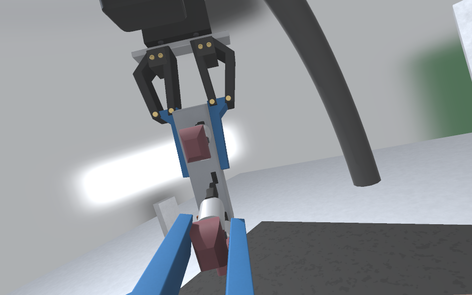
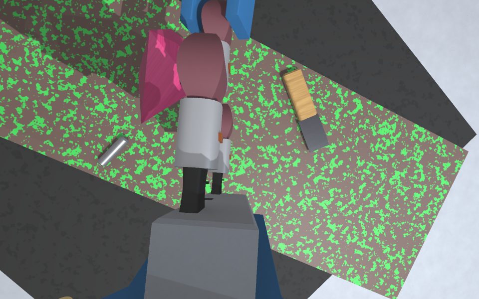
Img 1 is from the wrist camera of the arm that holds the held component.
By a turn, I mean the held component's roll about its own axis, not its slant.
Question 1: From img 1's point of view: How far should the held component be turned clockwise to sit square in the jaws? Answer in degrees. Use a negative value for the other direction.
+18
